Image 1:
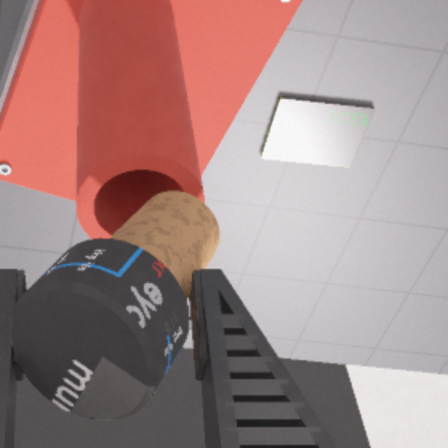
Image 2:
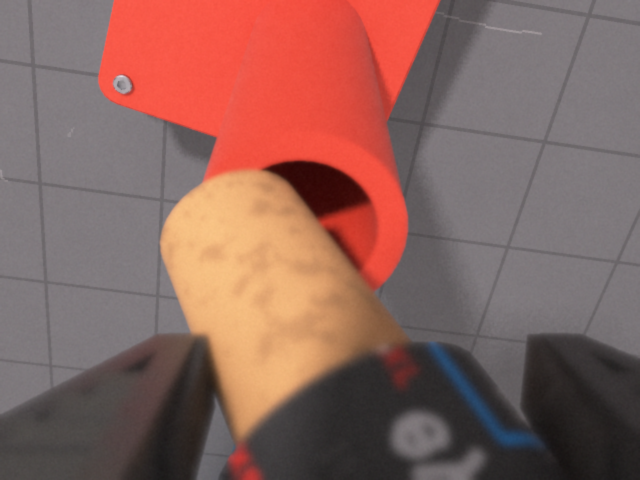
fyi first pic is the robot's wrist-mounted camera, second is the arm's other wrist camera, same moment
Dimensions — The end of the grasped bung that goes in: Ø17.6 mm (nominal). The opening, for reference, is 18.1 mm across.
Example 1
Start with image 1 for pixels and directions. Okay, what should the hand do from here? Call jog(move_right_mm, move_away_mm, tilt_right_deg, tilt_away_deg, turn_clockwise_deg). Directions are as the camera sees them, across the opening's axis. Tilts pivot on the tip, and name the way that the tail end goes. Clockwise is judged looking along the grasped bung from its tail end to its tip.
jog(-7.0, -3.3, 24, 16, 0)
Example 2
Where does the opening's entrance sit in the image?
(140,207)
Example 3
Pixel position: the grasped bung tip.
(179,229)
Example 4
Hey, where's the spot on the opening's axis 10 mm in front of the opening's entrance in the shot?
(142,242)
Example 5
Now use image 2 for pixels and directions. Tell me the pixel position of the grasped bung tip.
(232,231)
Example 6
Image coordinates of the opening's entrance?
(301,230)
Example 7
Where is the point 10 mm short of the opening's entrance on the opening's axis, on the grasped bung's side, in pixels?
(298,279)
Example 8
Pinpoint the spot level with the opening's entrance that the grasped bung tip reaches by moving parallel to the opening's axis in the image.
(236,213)
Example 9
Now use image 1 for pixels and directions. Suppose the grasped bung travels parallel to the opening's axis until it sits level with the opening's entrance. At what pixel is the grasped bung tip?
(177,216)
